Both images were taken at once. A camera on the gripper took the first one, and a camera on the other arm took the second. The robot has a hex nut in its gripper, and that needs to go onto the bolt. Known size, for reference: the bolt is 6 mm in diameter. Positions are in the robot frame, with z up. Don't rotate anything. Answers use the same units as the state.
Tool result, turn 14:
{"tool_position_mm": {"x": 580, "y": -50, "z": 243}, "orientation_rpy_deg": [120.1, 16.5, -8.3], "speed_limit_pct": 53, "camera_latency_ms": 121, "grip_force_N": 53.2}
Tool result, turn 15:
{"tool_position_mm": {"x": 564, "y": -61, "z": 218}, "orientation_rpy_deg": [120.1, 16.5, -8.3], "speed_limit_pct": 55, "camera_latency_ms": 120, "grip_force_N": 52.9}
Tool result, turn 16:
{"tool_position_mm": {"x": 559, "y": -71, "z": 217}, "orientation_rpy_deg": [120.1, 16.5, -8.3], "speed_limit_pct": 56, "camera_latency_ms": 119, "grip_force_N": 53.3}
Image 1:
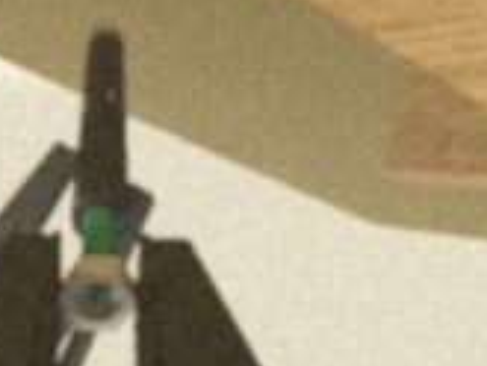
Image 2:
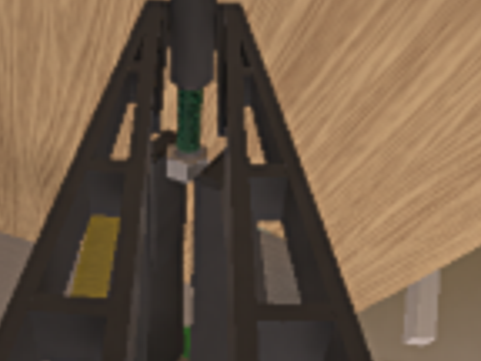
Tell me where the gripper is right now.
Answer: {"x": 559, "y": -71, "z": 217}

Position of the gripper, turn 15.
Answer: {"x": 564, "y": -61, "z": 218}

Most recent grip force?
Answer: 53.3 N
